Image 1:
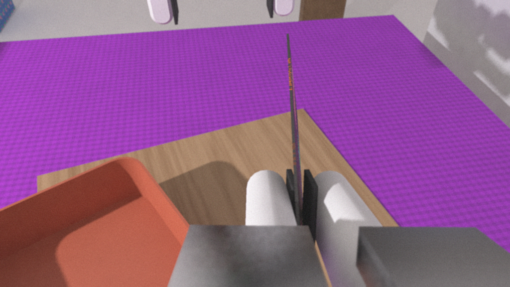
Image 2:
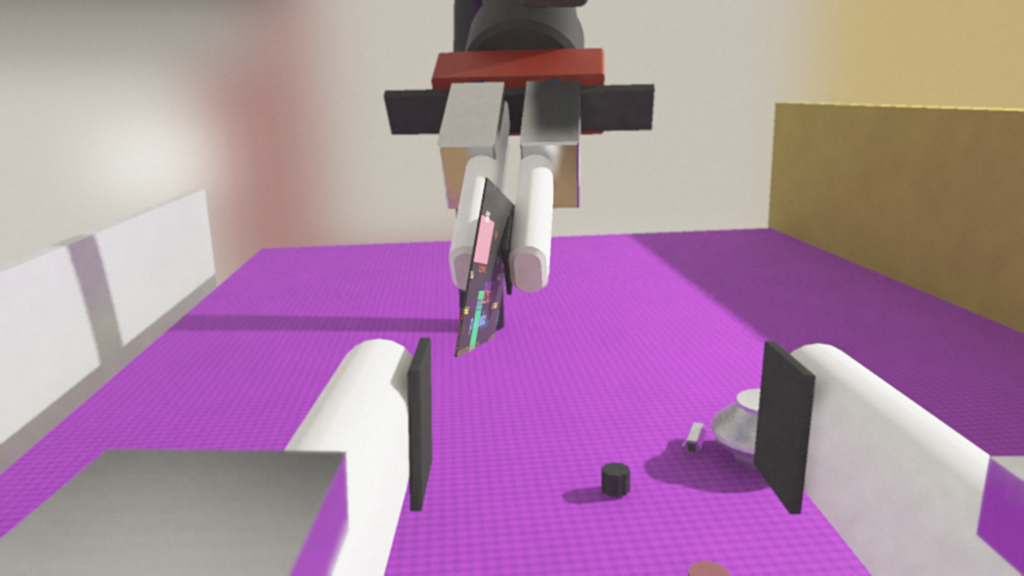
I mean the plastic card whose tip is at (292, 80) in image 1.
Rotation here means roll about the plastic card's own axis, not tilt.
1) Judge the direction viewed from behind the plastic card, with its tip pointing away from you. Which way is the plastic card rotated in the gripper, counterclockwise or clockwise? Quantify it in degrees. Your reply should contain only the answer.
10 deg counterclockwise
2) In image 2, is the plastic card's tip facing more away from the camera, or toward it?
Toward
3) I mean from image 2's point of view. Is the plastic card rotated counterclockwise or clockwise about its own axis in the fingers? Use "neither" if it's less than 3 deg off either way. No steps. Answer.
Clockwise
